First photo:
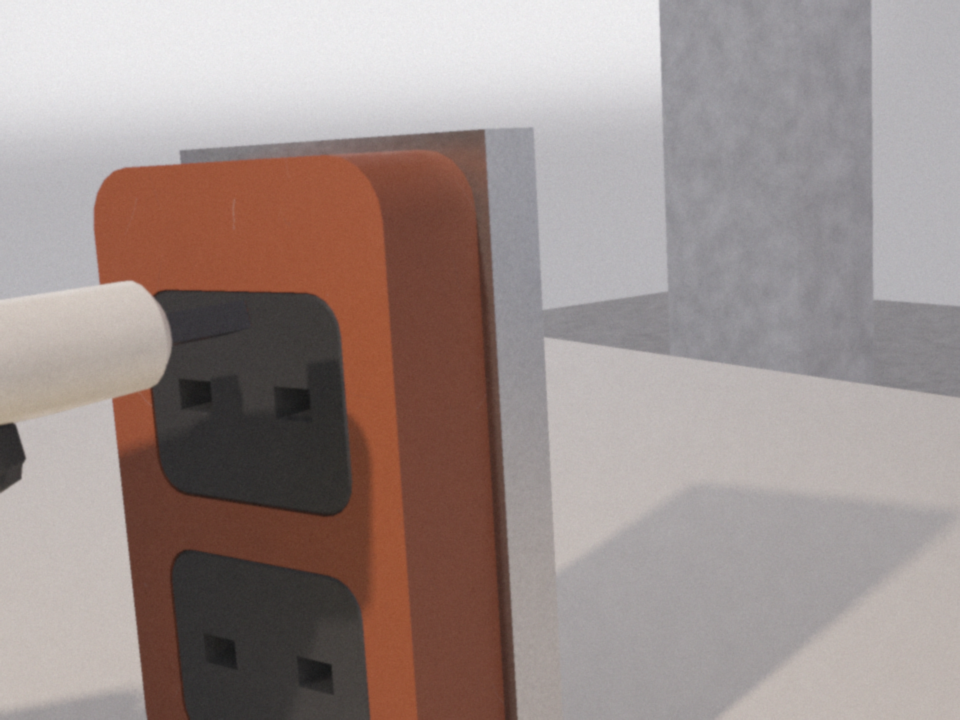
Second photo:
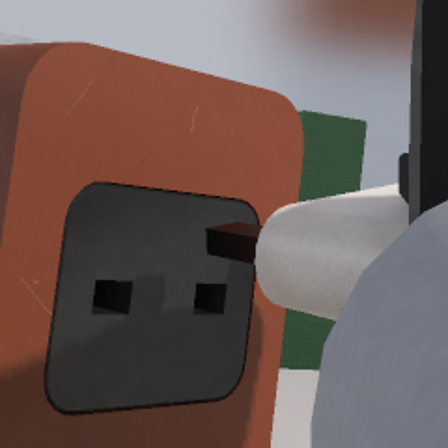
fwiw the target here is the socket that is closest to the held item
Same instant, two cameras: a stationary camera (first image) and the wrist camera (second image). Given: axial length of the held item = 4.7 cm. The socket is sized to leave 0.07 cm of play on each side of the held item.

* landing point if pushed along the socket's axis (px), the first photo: (267, 316)

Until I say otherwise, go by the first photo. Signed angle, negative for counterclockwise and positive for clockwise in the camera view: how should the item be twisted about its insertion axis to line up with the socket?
13°

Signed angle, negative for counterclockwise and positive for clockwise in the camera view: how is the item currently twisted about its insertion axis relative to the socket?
-13°
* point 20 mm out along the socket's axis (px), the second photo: (253, 318)

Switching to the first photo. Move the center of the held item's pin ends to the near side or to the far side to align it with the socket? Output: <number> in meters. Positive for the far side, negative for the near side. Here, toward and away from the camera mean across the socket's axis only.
0.0101

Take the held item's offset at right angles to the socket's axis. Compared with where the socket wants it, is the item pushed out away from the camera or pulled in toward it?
Pulled in
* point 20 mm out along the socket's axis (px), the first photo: (146, 425)
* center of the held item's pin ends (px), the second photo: (273, 226)
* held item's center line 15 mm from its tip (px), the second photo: (340, 237)
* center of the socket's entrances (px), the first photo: (242, 399)

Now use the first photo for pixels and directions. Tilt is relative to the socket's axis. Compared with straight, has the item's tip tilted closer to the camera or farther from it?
Closer to the camera.
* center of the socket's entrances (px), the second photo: (163, 298)
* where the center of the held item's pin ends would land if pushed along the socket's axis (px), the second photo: (205, 217)
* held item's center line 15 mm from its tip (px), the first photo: (105, 348)
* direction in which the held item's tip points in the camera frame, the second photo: [-0.65, -0.01, 0.76]
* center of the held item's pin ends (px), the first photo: (193, 330)
